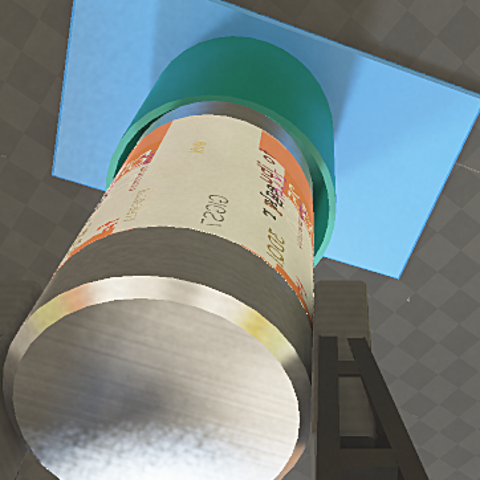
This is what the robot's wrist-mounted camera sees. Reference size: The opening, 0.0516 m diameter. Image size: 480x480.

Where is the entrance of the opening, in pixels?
[221, 209]
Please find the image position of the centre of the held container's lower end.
[221, 190]
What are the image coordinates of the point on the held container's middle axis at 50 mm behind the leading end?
[190, 303]
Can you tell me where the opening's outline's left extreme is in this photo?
[113, 178]
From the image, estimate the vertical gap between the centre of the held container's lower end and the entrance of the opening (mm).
2.9 mm
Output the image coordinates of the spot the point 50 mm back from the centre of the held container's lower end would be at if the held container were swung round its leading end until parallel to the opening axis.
[188, 316]
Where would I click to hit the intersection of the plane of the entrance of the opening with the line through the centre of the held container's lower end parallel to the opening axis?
[223, 185]
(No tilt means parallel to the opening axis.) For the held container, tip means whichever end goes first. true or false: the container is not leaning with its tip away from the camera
false
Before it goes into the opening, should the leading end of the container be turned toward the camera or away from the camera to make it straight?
toward
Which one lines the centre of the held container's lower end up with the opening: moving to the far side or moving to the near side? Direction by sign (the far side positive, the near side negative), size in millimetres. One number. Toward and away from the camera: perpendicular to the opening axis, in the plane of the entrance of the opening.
6.2
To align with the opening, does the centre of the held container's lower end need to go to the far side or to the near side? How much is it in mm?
Far side, 6.2 mm
